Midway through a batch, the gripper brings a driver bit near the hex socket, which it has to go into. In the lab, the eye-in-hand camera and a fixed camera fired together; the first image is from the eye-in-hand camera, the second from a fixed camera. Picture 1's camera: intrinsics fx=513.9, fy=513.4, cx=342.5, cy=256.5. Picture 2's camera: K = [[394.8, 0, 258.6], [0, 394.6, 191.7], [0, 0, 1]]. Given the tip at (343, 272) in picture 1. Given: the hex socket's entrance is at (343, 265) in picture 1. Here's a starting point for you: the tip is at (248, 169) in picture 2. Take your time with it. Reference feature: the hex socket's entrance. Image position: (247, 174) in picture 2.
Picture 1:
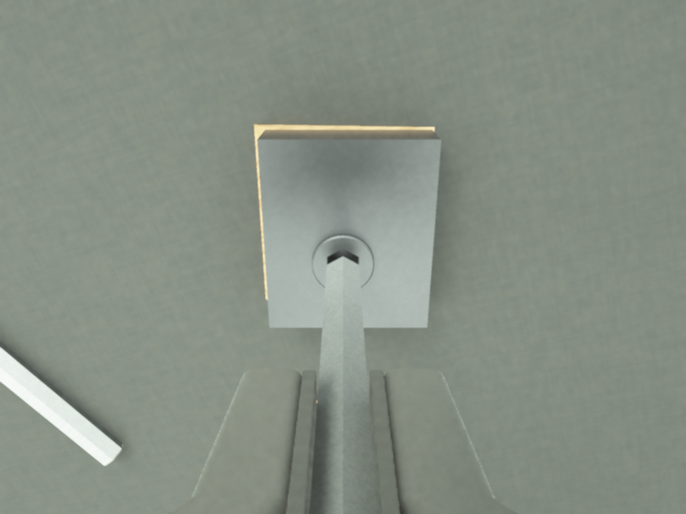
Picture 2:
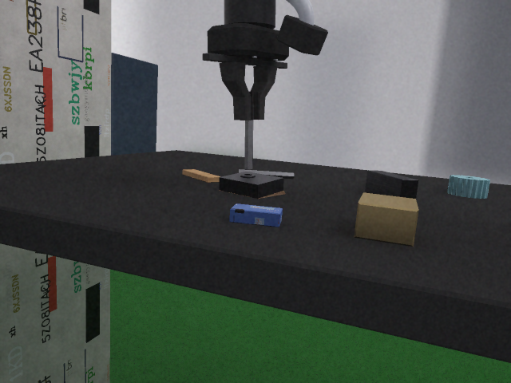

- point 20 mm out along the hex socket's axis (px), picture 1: (343, 301)
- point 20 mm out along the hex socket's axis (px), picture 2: (248, 156)
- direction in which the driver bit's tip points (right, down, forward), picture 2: [-0.02, 0.97, 0.24]
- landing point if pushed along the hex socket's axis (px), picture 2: (248, 174)
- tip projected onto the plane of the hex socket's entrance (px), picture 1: (343, 262)
